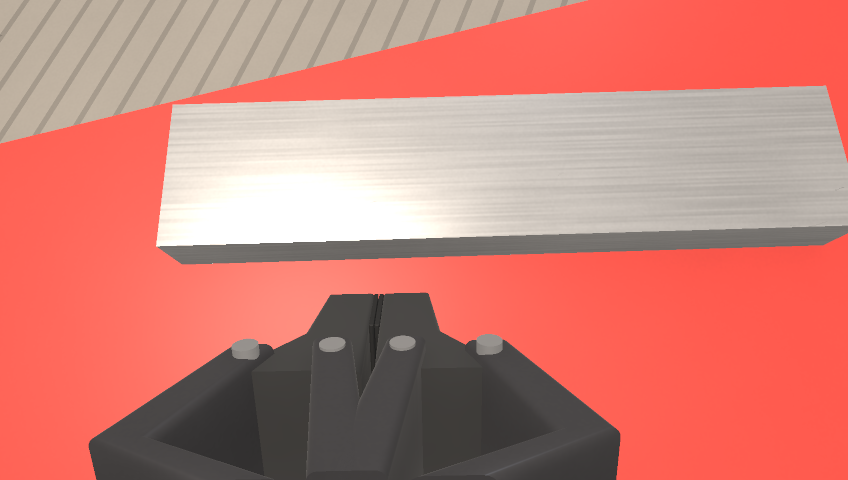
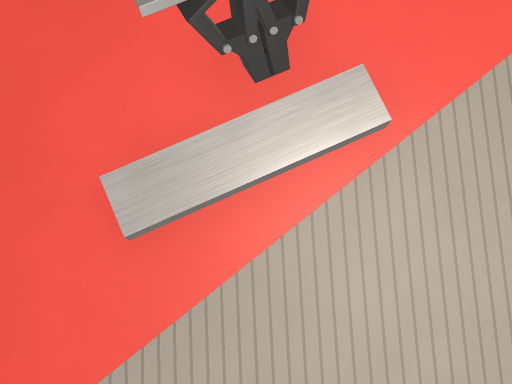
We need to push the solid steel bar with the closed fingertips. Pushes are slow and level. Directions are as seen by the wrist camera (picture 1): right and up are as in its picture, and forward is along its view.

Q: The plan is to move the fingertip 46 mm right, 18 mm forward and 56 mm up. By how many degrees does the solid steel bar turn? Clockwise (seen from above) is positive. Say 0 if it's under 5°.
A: 0

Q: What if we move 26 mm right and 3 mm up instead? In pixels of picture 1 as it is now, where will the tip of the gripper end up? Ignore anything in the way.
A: [495, 324]

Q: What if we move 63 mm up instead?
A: [381, 61]
